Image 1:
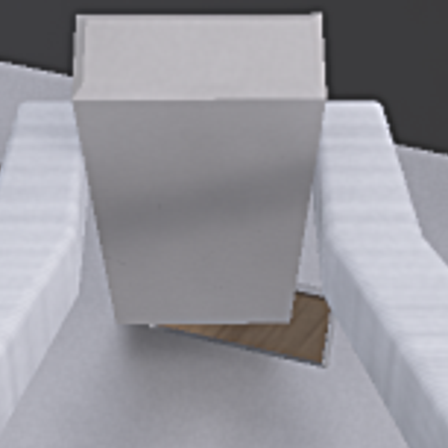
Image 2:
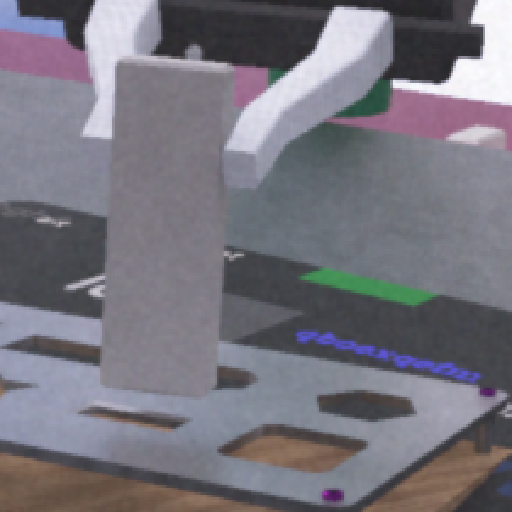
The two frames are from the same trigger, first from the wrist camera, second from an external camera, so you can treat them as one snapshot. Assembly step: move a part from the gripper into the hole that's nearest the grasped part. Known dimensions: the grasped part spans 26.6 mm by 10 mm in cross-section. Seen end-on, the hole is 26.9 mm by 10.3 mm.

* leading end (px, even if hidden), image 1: (202, 293)
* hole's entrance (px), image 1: (245, 309)
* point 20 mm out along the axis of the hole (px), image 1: (249, 269)
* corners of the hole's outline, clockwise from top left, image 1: (171, 260), (333, 296), (322, 361), (156, 322)
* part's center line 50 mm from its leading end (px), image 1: (200, 168)
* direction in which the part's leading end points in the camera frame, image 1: [0.01, 0.57, 0.82]
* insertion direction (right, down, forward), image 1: [0.00, 0.57, 0.82]
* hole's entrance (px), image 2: (130, 415)
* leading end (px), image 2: (158, 389)
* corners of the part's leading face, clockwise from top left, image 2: (105, 387), (115, 379), (210, 390), (201, 399)
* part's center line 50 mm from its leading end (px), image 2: (169, 191)
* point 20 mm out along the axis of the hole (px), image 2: (133, 337)
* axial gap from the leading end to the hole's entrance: 8 mm
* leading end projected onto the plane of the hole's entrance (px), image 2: (156, 418)
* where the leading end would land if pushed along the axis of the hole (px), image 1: (202, 307)

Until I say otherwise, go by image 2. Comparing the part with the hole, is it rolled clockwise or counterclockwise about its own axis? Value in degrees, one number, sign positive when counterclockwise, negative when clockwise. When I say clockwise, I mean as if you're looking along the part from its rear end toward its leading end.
12.7

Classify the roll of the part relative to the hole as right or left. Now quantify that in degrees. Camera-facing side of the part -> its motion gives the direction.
right, 12.7 deg

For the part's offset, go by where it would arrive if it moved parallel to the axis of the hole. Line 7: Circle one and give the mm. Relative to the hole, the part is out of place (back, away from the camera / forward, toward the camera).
Forward, toward the camera, 2 mm

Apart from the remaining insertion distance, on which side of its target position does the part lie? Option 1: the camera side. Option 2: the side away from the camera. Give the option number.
1

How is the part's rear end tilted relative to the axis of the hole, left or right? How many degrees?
right, 0.4 deg

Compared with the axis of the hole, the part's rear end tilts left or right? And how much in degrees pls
right, 0.4 deg

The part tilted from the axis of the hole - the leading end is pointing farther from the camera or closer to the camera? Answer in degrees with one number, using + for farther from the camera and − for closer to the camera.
0.4

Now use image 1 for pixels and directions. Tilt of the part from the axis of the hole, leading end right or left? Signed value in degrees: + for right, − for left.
0.6

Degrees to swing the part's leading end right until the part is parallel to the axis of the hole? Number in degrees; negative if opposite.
-0.6
